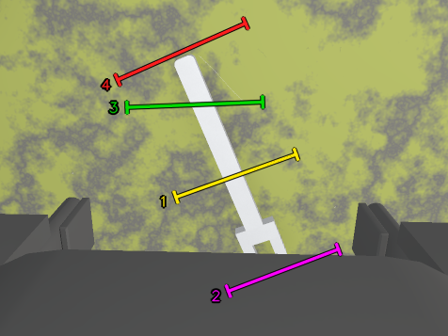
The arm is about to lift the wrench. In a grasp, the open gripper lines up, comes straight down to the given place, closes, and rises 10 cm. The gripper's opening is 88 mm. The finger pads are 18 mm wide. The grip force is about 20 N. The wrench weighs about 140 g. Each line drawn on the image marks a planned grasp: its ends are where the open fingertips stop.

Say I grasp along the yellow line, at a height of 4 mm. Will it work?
Yes.
